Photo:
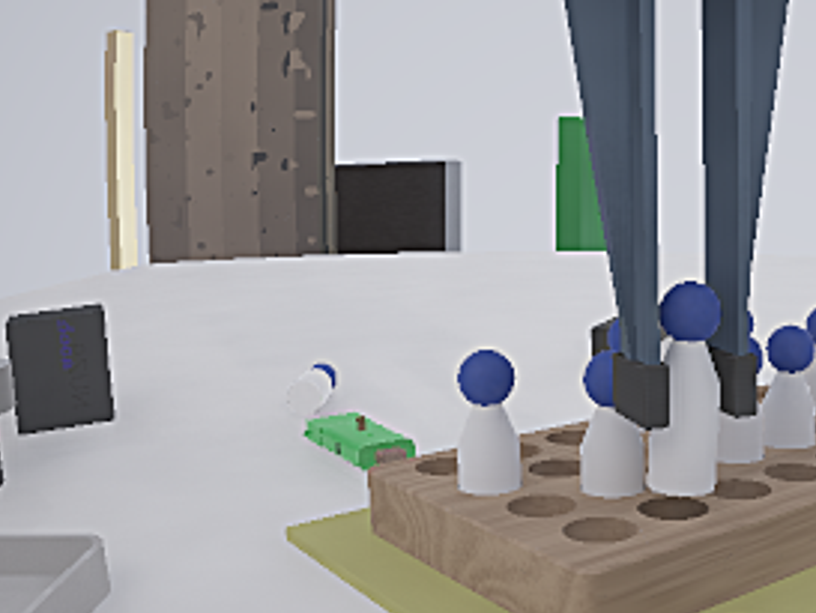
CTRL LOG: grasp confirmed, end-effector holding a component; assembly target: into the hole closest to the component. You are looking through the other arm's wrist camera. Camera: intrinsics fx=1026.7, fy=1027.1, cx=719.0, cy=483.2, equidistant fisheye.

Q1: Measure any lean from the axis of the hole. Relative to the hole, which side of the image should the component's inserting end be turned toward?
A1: Right
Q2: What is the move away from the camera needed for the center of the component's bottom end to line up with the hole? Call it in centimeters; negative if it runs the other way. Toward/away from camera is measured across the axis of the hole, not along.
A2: -0.2
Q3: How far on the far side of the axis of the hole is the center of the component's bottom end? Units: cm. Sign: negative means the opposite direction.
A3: 0.2
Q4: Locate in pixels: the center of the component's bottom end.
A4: (681, 487)
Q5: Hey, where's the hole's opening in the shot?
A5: (673, 508)
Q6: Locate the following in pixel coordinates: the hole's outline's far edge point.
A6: (673, 496)
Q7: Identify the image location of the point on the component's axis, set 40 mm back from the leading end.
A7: (689, 322)
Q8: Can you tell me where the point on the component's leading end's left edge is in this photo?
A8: (649, 486)
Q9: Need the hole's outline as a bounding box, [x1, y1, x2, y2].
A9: [637, 496, 709, 520]
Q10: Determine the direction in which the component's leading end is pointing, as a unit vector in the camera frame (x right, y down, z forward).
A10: [-0.06, 0.96, 0.28]
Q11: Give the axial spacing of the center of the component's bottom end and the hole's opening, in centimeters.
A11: 0.5 cm
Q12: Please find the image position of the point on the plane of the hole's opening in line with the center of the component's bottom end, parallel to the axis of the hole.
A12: (680, 505)
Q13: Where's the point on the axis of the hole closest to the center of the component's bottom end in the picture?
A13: (673, 490)
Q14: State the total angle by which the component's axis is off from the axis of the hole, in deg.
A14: 2°
